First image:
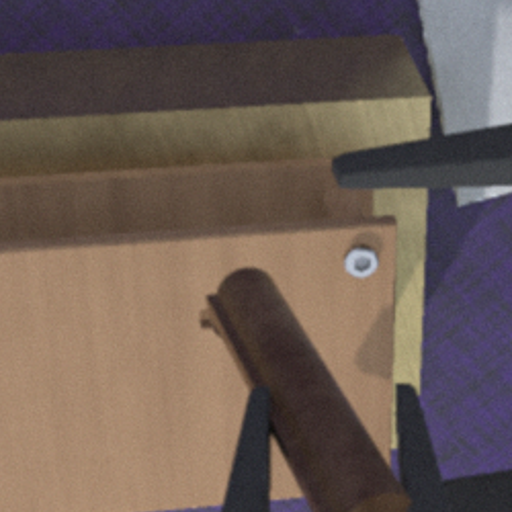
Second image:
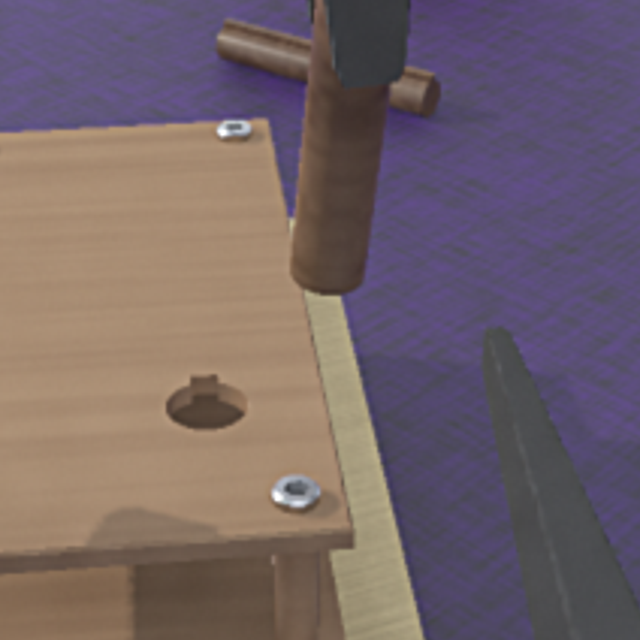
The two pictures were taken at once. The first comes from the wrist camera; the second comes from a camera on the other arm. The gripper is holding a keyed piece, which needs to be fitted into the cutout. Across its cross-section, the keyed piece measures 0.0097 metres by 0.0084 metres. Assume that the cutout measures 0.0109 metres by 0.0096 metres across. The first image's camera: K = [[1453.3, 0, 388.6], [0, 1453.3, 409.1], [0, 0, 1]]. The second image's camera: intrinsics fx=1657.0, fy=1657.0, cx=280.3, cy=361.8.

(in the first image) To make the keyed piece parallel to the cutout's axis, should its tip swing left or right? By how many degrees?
10° right

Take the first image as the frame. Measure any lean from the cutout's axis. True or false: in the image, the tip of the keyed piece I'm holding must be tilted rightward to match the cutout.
True

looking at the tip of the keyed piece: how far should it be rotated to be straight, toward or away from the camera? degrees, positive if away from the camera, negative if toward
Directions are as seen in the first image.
-3°

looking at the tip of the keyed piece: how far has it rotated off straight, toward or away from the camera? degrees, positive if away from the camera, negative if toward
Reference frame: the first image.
+3°

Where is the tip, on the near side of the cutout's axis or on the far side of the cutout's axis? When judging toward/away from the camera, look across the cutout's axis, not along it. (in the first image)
near side

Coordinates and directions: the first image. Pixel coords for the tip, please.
(246, 295)

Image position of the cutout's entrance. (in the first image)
(240, 316)

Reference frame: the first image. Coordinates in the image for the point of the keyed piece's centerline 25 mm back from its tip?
(298, 386)

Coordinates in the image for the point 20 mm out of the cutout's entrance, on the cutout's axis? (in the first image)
(254, 392)

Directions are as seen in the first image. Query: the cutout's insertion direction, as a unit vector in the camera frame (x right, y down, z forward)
[-0.18, -0.58, 0.80]

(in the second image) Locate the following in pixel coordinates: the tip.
(327, 271)

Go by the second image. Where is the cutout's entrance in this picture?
(207, 405)

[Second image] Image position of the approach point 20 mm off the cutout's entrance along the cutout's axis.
(200, 255)

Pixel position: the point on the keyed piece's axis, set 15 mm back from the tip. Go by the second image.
(340, 160)

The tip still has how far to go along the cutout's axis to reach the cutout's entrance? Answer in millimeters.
16.8 mm

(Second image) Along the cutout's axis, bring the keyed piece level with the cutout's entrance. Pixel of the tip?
(326, 396)

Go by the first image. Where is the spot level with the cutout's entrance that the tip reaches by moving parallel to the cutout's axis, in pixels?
(234, 235)

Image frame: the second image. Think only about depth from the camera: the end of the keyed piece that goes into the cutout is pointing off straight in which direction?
Away from the camera
